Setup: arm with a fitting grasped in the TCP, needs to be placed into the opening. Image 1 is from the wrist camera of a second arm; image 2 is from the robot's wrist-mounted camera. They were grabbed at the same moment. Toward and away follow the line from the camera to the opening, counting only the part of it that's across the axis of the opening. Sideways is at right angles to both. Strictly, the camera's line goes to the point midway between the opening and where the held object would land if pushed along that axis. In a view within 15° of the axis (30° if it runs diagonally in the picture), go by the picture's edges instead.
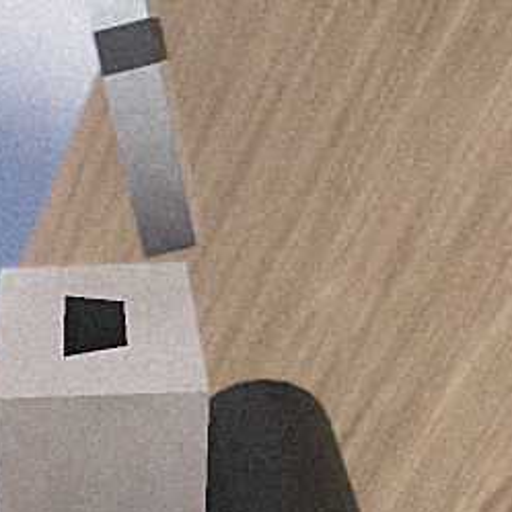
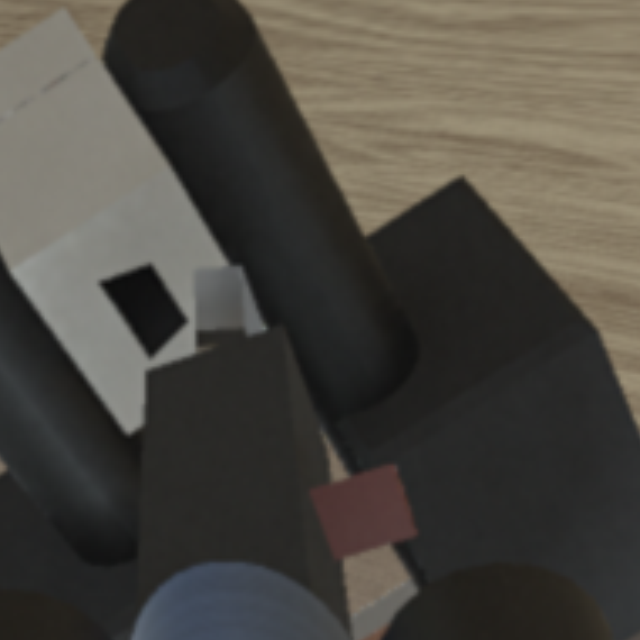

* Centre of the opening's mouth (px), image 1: (94, 323)
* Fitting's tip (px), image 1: (176, 242)
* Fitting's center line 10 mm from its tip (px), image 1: (135, 55)
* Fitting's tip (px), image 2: (232, 305)
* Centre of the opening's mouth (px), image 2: (147, 307)
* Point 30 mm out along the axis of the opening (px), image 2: (315, 595)
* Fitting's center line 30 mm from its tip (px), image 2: (245, 552)
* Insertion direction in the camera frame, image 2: [-0.35, -0.67, 0.66]
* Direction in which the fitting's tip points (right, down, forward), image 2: [-0.04, -0.60, 0.80]
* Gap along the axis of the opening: 4.8 mm
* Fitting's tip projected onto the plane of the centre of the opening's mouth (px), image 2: (207, 266)
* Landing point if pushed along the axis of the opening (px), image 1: (175, 320)
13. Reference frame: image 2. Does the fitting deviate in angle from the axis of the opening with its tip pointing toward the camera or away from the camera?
Away
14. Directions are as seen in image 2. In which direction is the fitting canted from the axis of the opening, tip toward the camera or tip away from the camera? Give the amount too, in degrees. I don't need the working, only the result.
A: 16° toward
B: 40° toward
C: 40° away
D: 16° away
D
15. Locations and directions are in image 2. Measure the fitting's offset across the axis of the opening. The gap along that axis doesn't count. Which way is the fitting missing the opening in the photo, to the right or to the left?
It's missing it to the right.
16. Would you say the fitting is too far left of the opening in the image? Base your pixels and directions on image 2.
No
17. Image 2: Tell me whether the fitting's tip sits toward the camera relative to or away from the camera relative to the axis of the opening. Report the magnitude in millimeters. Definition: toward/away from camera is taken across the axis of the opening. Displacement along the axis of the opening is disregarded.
Toward, 0.1 mm
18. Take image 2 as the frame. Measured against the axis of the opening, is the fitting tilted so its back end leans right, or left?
Left
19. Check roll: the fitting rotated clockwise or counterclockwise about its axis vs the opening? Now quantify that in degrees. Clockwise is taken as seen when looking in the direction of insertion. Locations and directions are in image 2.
Clockwise, 9°
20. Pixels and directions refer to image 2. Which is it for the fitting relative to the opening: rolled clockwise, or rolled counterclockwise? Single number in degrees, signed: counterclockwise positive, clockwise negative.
-9
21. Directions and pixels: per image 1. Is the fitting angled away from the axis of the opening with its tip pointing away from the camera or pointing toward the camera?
Toward
